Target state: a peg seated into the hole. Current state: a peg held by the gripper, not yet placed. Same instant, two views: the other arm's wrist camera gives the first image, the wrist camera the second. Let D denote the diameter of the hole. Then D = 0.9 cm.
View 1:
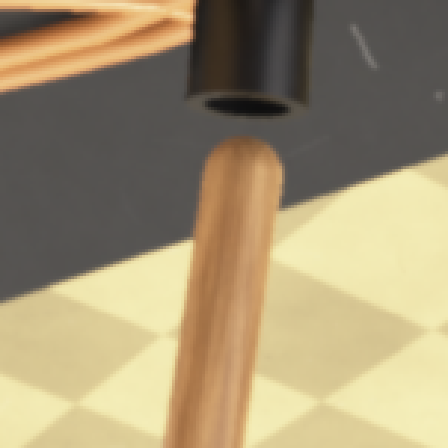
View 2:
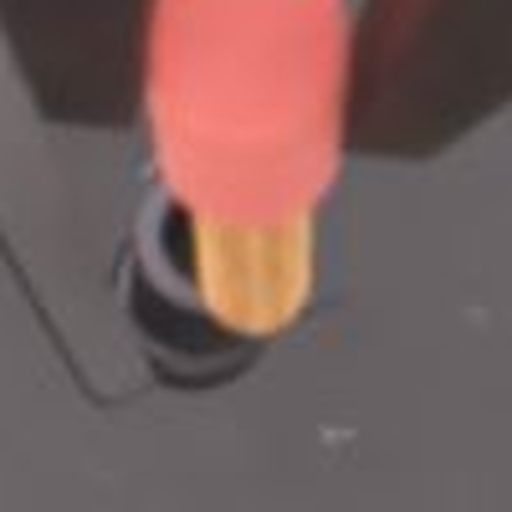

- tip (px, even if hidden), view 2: (255,292)
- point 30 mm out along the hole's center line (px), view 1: (225,400)
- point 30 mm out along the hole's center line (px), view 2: (240,147)
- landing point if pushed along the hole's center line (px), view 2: (253,297)
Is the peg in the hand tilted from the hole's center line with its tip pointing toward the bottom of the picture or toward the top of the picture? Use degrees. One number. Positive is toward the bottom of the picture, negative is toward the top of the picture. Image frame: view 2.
1
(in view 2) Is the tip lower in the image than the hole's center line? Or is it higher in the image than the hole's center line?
lower
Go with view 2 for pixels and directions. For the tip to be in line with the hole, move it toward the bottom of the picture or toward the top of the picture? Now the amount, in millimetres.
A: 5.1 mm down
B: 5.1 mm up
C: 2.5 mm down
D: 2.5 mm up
B
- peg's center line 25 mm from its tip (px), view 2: (252,220)
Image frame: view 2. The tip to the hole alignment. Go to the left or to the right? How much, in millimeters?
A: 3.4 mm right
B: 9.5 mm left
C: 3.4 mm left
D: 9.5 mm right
C
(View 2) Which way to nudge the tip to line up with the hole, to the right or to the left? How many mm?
left, 3.4 mm
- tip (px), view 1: (248,138)
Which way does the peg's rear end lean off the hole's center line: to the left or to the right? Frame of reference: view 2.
left
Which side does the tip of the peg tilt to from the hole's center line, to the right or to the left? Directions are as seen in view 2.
right
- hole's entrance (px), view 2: (213,235)
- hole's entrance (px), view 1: (246,106)
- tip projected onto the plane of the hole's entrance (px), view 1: (249,120)
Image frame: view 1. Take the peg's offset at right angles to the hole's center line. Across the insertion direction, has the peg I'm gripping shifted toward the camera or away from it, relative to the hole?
It has shifted away from the camera.
